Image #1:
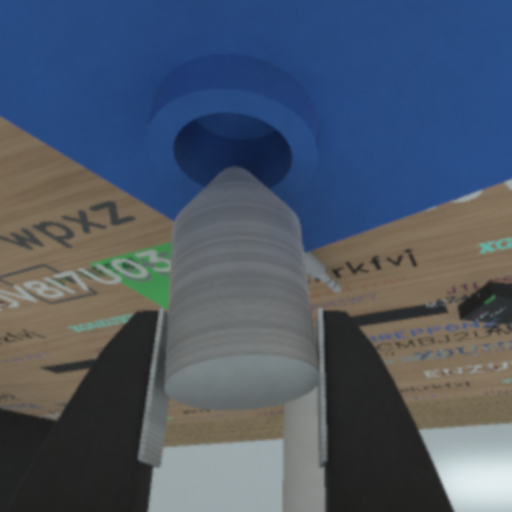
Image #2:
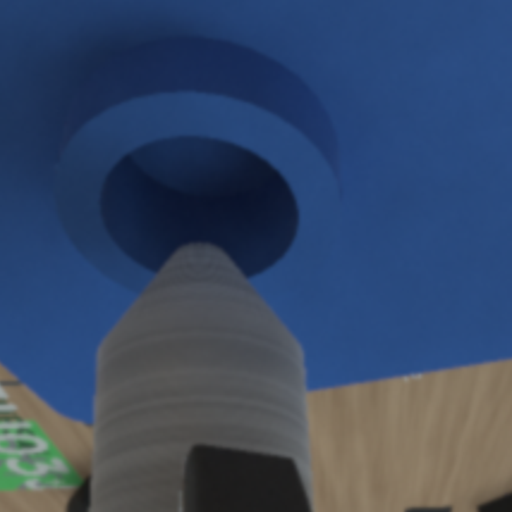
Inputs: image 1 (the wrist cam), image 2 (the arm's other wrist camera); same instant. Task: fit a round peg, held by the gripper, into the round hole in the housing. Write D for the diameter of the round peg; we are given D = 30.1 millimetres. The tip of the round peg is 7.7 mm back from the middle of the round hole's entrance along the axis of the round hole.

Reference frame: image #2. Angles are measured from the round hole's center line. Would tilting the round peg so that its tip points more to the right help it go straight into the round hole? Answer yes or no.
yes

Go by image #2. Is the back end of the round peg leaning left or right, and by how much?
Right, 4°

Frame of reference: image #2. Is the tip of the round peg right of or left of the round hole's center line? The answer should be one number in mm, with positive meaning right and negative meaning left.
+0.4

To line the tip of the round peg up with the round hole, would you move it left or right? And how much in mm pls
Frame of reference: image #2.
Left, 0.4 mm

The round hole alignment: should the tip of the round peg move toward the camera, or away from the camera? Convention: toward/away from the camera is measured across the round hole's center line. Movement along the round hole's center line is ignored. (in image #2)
Toward

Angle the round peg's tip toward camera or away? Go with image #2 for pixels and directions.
away

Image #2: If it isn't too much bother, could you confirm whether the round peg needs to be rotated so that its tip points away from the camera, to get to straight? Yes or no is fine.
Yes
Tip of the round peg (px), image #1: (235, 179)
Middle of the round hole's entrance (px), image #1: (233, 158)
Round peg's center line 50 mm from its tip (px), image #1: (242, 359)
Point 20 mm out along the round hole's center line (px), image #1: (228, 220)
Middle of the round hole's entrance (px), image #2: (200, 219)
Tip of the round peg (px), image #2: (200, 260)
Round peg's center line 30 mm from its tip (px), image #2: (203, 438)
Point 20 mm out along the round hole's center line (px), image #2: (193, 319)
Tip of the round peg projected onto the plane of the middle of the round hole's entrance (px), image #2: (202, 224)
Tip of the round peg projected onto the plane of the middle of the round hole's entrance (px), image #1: (236, 156)

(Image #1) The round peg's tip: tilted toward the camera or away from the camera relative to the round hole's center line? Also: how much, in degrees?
Away, 6°
